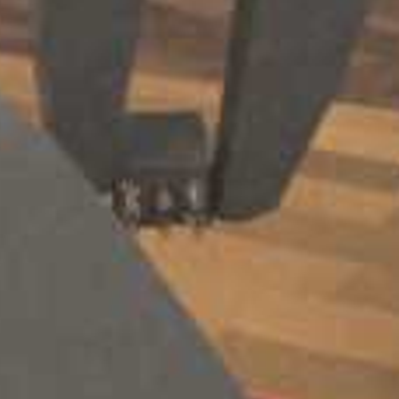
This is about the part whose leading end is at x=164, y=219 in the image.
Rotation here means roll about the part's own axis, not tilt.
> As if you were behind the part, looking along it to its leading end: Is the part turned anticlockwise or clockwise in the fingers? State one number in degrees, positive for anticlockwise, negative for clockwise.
-14

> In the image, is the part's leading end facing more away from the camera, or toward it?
toward
